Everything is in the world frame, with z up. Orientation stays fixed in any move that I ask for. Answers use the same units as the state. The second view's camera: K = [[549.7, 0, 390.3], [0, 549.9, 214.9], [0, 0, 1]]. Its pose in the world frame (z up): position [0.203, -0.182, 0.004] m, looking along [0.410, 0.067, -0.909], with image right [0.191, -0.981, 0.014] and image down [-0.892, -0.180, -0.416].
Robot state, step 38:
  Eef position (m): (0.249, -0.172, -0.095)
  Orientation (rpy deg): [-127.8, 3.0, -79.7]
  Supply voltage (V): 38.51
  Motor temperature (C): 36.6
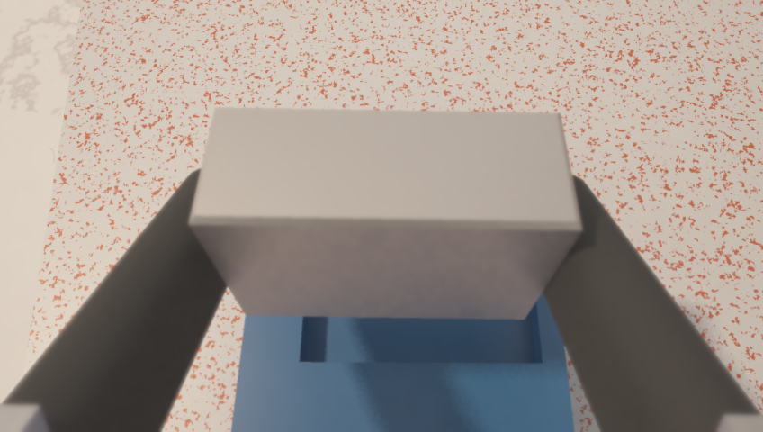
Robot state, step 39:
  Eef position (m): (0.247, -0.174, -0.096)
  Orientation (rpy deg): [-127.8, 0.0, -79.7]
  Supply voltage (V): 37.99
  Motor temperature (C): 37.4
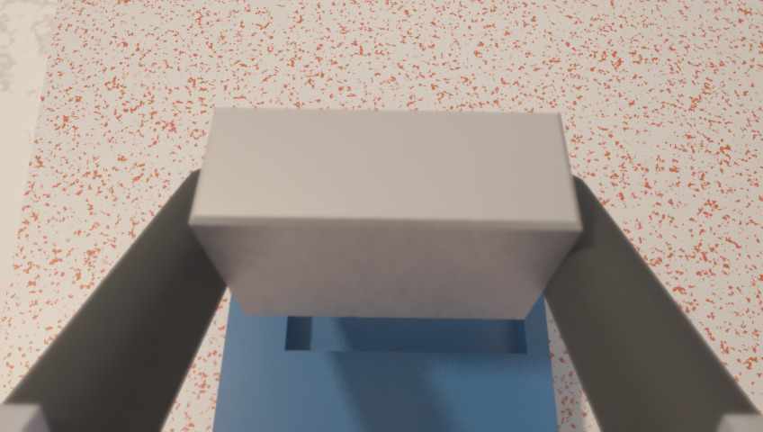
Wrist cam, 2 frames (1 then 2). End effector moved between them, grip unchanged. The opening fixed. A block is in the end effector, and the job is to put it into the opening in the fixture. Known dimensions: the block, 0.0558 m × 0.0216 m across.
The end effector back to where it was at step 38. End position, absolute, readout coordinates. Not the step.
(0.249, -0.172, -0.095)

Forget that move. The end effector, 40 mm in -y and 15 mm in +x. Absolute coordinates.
(0.262, -0.214, -0.096)

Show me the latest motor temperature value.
37.4 C

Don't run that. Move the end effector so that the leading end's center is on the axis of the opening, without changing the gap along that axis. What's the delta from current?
(0.001, -0.005, 0.000)
